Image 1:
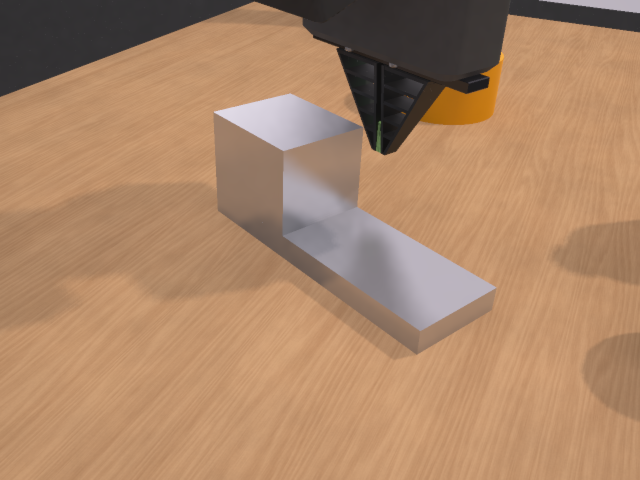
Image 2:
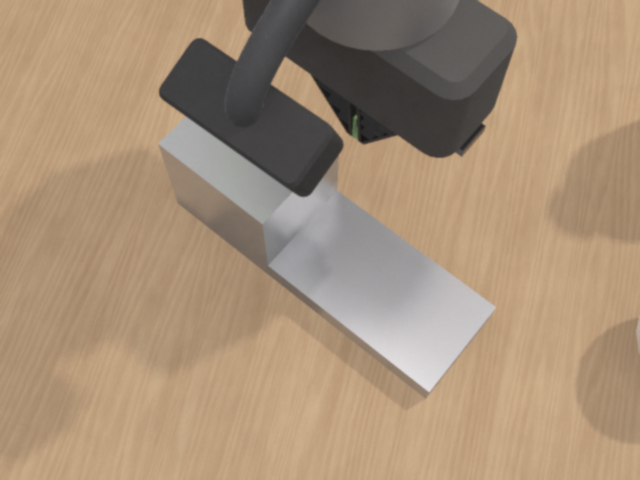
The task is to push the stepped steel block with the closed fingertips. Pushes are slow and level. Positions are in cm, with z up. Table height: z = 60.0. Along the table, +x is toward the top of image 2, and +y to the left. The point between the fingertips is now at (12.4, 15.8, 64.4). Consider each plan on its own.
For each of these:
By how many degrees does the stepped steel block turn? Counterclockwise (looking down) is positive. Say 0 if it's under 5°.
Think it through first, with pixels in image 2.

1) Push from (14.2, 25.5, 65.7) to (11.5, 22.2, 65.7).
Center of mass: (285, 204)
Path: (167, 87) to (230, 134)
Looking along the push, its line passes 0.1 cm left of the center of mass.
That leaves almost no lever to turn it.
Answer: 0

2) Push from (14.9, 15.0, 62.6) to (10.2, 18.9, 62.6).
Center of mass: (285, 204)
Path: (374, 109) to (300, 187)
The line of the push goes through the center of mass.
That leaves almost no lever to turn it.
Answer: 0

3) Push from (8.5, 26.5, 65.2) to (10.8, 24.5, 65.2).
Center of mass: (285, 204)
Path: (140, 194) to (184, 151)
Looking along the push, its line passes 4.7 cm left of the center of mass.
Pushing on the left turns it clockwise.
Answer: -8

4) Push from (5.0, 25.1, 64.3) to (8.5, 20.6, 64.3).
Center of mass: (285, 204)
Path: (166, 268) to (263, 203)
The line of the push goes through the center of mass.
That leaves almost no lever to turn it.
Answer: 0
